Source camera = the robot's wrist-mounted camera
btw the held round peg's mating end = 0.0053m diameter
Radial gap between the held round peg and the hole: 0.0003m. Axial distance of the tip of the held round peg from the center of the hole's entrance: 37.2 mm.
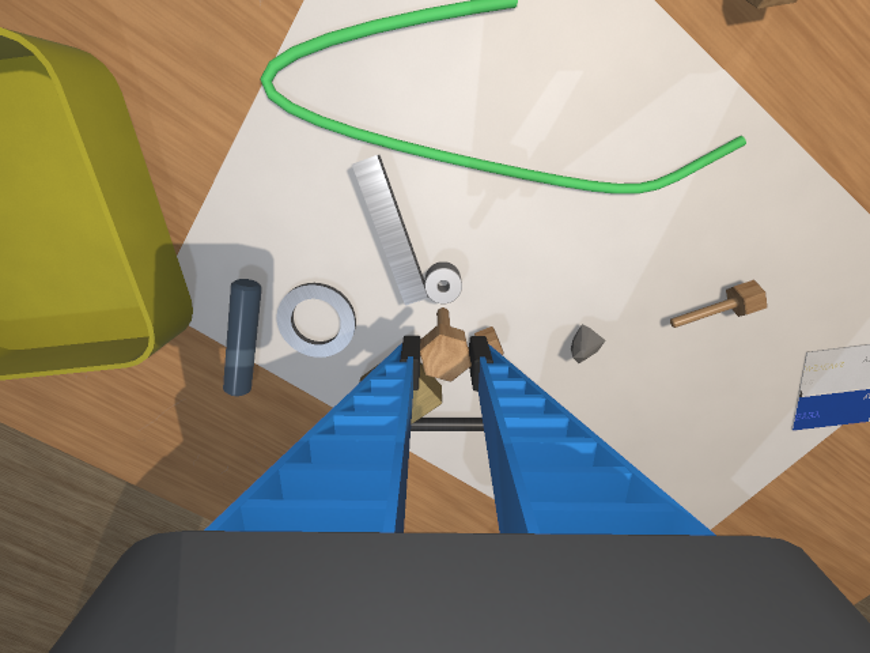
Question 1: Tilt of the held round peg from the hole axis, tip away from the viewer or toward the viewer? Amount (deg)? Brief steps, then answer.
If it were straight, the held round peg would be seen about 21° from end-on
It's seen about 21° from end-on
Its tail end leans 21 - 21 = 0°
Answer: 0 degrees

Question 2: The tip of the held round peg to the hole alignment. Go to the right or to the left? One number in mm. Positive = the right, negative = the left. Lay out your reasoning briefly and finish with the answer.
Tip at [442, 312], hole at [443, 286]
Gap along the axis ≈ 37.2 mm
Pushed straight in, it lands at [441, 286]
Its miss has a component of 2.2 px to the left
Scale that way ≈ 1.98 px/mm
Offset = 2.2 / 1.98 = 1.1 mm
Answer: +1.1
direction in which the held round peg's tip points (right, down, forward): [0.00, -0.38, 0.92]
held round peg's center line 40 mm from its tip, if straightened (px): [445, 353]
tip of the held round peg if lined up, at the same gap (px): [445, 312]
